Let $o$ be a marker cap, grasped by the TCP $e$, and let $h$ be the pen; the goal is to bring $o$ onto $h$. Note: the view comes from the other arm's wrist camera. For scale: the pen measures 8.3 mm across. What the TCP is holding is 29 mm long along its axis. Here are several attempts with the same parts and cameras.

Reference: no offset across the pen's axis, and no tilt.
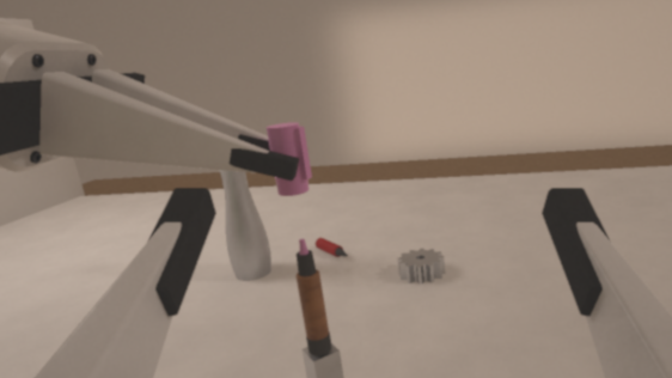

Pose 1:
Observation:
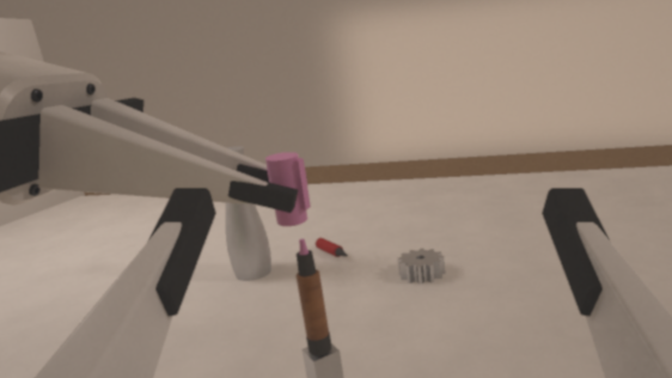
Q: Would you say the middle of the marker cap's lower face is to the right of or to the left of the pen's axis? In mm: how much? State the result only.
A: Left, 3 mm
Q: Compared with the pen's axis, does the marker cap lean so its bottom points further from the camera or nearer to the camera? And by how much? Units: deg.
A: Further, 3.0°
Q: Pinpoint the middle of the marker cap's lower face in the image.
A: (292, 220)
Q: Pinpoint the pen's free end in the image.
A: (301, 239)
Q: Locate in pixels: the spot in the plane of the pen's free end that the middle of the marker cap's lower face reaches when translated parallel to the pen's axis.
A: (296, 242)

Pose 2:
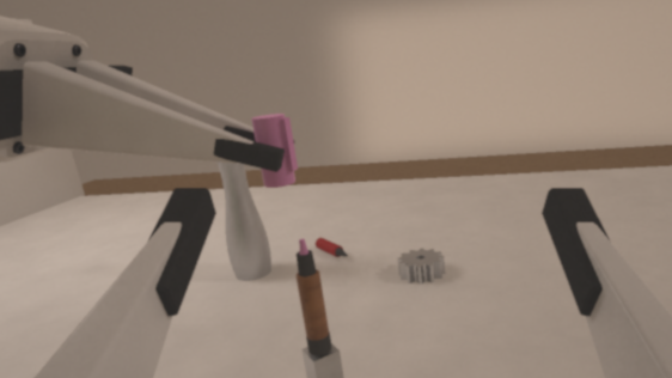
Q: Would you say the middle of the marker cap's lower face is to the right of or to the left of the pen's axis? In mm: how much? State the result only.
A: Left, 5 mm
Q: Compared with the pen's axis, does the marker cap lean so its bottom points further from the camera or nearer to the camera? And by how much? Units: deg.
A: 0.0°
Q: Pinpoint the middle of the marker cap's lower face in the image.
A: (279, 183)
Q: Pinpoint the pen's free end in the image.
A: (301, 239)
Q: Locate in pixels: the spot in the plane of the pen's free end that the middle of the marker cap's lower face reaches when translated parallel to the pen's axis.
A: (290, 241)

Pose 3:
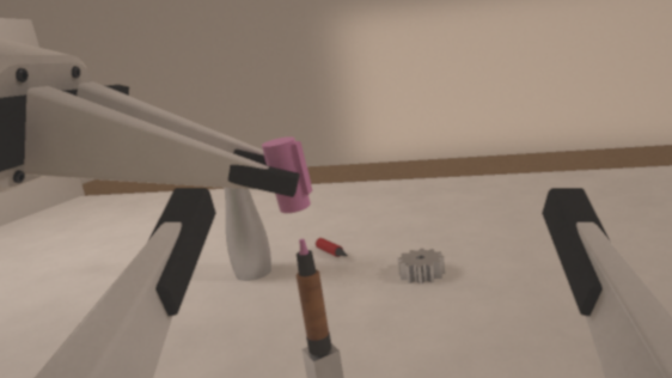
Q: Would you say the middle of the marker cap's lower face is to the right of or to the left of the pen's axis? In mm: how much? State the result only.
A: 0 mm
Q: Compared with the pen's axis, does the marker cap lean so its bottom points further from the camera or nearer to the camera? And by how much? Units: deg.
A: Further, 2.9°
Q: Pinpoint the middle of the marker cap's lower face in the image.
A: (295, 207)
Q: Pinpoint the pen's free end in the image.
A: (301, 239)
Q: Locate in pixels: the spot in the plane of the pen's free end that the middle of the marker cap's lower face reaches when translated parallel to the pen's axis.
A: (301, 244)

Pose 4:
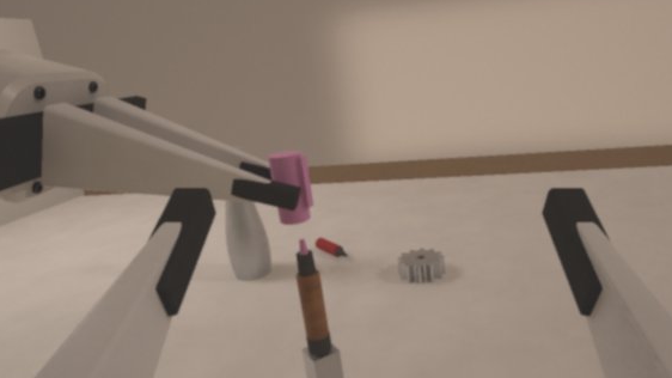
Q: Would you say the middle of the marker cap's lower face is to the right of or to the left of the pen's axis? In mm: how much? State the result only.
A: Left, 1 mm
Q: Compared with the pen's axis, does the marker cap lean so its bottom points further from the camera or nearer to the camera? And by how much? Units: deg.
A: 0.0°
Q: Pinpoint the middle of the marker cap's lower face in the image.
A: (295, 219)
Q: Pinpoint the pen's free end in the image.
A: (301, 239)
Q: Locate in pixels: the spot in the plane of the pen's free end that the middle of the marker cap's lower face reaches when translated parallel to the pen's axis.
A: (299, 242)

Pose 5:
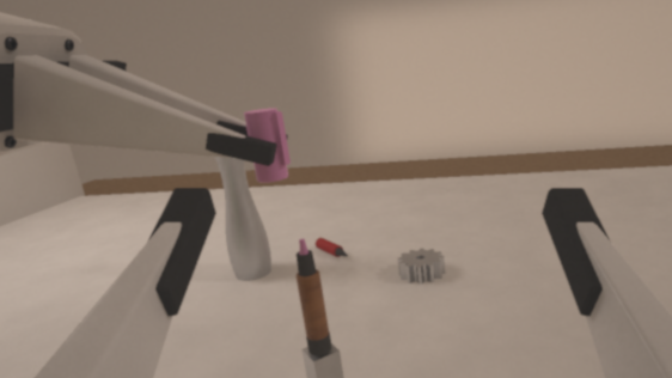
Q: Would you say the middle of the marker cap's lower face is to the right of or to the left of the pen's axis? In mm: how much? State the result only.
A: Left, 8 mm
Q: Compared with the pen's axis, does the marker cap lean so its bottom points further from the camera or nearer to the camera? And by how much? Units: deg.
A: 0.0°
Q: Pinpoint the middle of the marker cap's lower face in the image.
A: (272, 178)
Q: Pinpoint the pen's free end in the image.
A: (301, 239)
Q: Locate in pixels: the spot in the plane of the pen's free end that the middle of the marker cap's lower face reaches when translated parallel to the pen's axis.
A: (284, 241)

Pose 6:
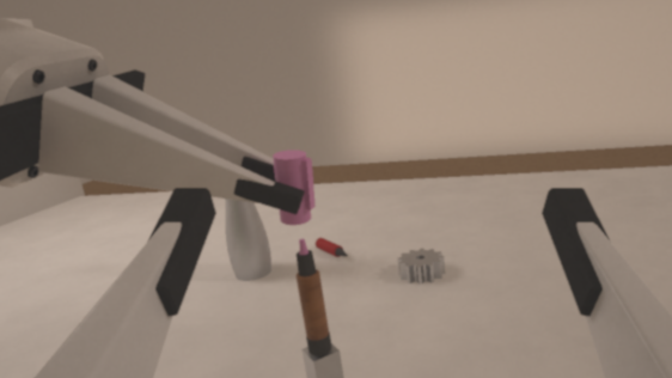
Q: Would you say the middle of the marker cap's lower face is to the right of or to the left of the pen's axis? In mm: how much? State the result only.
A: Left, 1 mm
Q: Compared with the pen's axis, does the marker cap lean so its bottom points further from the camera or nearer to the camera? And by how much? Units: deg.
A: Further, 6.3°
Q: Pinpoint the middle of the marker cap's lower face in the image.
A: (295, 219)
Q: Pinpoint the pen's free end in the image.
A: (301, 239)
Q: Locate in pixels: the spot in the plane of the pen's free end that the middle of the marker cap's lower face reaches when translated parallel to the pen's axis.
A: (300, 243)

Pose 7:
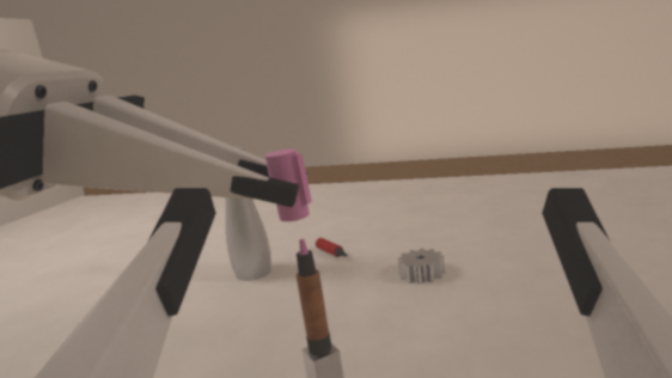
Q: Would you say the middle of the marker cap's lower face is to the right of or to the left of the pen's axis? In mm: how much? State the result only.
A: Left, 1 mm
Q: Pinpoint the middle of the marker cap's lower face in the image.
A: (294, 216)
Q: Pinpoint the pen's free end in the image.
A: (301, 239)
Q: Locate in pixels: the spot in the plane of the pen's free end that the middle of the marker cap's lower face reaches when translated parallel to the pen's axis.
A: (298, 240)
